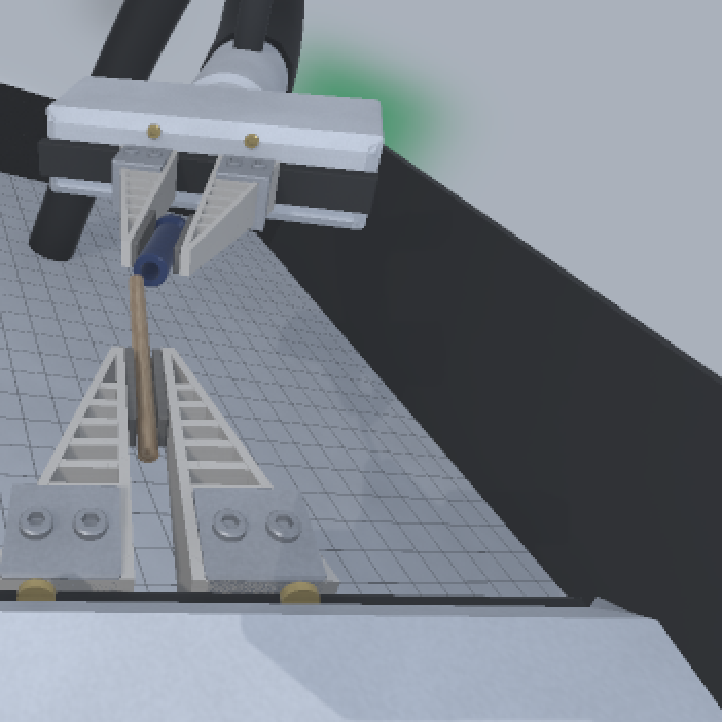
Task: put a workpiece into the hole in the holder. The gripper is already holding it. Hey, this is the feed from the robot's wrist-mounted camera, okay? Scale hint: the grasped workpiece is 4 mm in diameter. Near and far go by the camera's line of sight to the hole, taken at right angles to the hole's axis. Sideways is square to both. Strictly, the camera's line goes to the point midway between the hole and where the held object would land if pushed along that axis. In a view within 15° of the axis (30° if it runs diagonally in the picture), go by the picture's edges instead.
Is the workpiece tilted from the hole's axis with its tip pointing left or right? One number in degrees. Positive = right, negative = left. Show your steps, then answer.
Tip at (136, 280)
50 mm back along its center line: (145, 408)
If it were straight, that would be at (83, 368)
The difference has a component of 73.9 px right
At about 5.02 px/mm, that's 73.9 / 5.02 = 14.7 mm
Its back end leans asin(14.7 / 50) = 17° that way, so its tip points left
=> -17
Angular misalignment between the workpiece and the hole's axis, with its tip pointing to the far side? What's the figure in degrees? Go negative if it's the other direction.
-2
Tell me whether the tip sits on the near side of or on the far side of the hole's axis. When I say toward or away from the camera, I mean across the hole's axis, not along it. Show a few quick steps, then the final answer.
Tip at (136, 280), hole at (150, 271)
Gap along the axis ≈ 4.7 mm
Pushed straight in, it lands at (139, 274)
Its miss has a component of 8.0 px to the far side
Scale that way ≈ 3.46 px/mm
Offset = 8.0 / 3.46 = 2.3 mm
=> far side
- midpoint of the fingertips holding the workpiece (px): (141, 362)
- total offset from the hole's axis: 3.0 mm
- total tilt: 17 degrees
